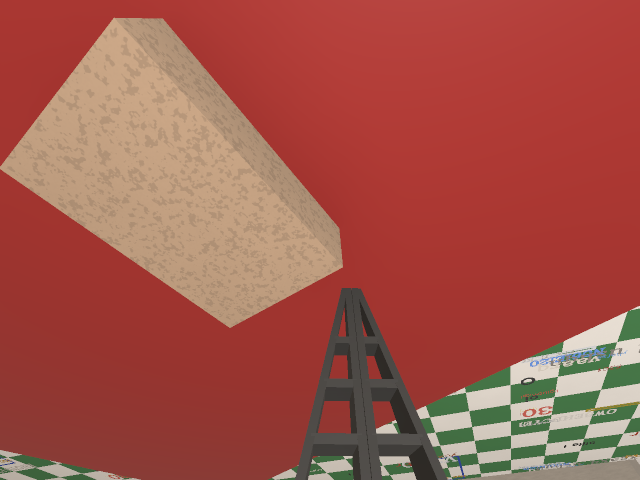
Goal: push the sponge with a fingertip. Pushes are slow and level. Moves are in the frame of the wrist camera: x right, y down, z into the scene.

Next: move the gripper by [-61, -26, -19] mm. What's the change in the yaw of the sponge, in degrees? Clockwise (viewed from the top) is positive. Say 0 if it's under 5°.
17

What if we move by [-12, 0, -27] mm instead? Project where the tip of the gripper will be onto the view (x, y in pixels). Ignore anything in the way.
[326, 303]

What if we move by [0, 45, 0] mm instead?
[350, 383]

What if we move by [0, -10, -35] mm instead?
[360, 282]
